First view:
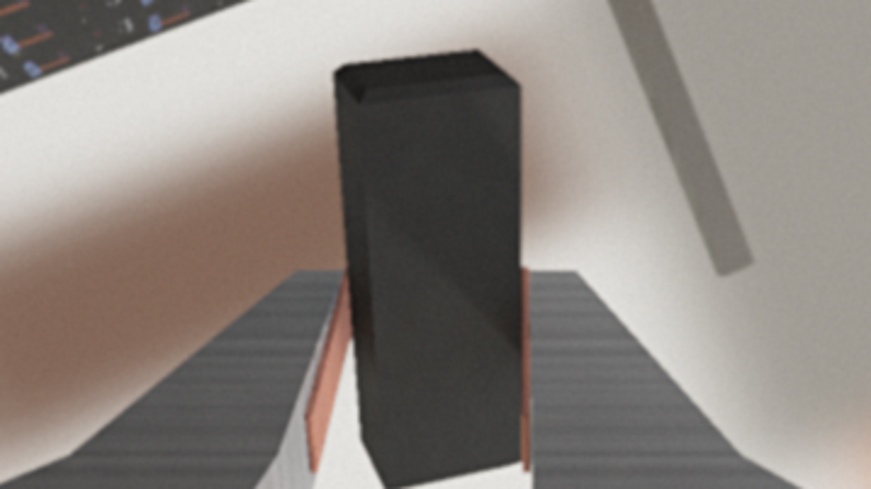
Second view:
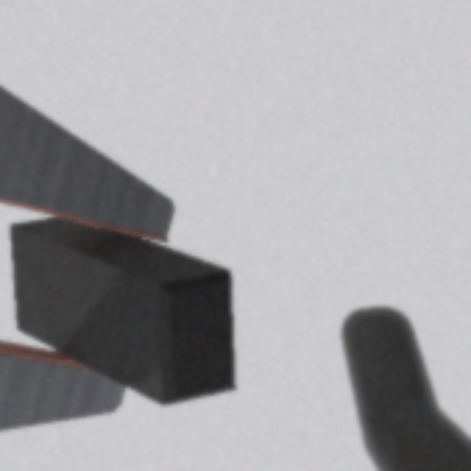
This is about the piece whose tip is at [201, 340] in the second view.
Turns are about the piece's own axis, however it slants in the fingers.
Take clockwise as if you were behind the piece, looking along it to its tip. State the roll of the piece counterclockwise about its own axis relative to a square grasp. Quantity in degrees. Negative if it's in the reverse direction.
-20.8

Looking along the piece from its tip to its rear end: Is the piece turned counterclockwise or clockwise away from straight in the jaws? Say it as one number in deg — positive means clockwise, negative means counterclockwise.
-20.8
